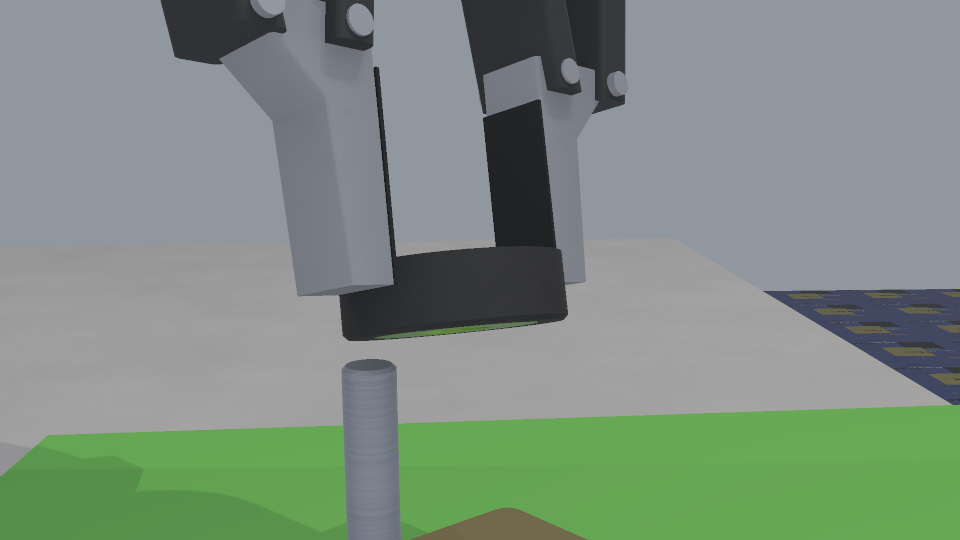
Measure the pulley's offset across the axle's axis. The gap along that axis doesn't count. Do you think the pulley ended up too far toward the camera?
No

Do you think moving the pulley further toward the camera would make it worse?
No

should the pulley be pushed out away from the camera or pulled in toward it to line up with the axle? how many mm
pulled in toward the camera, 2 mm

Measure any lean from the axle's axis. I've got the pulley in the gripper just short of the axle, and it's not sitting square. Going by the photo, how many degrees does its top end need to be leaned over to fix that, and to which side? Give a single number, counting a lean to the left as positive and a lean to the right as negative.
-4°

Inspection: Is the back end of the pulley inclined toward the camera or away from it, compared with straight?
The back end is inclined 14° away from the camera.

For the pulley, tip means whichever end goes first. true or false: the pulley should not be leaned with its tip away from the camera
false

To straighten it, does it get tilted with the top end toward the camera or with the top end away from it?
Top toward

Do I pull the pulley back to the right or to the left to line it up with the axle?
left
